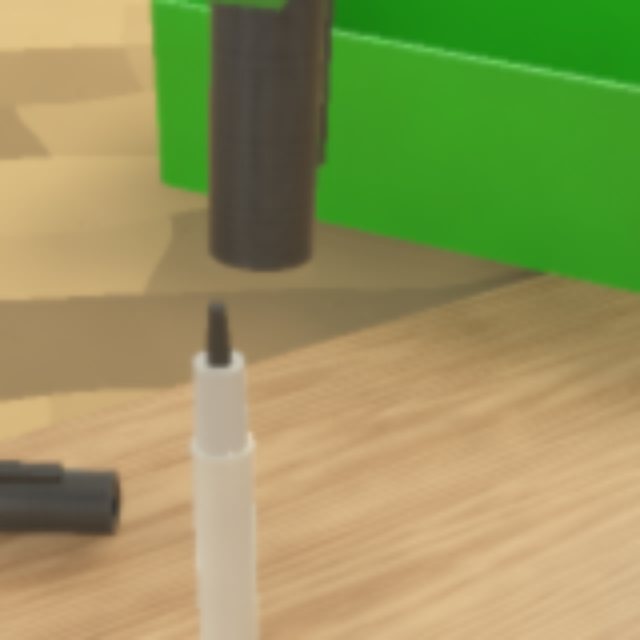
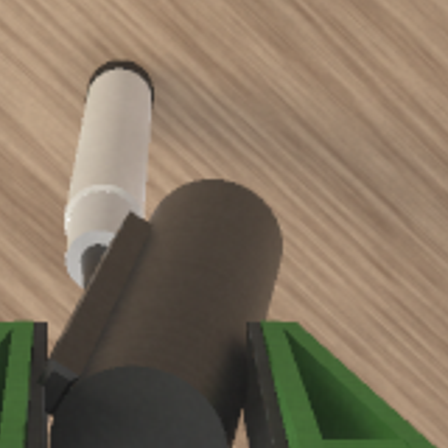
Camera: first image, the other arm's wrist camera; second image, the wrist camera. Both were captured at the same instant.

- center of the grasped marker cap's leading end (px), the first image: (260,253)
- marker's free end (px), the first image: (217,305)
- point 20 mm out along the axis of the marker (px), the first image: (212,173)
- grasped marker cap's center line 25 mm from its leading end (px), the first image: (266,55)
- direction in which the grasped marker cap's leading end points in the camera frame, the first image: [-0.07, 0.87, 0.49]
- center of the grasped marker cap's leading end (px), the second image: (214,244)
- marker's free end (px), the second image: (94,288)
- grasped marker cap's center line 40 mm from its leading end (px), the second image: (157,395)
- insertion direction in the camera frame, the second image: [0.05, -0.36, 0.93]
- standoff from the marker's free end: 15.7 mm
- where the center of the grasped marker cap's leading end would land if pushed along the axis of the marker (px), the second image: (212,197)
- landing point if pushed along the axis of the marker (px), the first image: (262,359)
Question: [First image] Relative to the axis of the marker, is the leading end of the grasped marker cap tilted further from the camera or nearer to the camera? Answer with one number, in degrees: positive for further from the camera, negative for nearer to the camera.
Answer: -7
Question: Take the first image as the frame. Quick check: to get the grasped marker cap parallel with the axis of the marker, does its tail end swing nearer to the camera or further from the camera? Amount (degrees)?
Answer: nearer, 7 deg
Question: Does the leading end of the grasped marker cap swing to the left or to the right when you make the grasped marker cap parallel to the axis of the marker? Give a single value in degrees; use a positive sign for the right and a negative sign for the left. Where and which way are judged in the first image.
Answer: 3
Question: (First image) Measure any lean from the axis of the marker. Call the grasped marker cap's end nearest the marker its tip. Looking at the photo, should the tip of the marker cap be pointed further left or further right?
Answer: It should be pointed further right.
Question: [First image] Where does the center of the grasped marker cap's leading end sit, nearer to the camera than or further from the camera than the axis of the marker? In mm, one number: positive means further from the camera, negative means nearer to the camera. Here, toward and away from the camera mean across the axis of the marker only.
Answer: -15.1
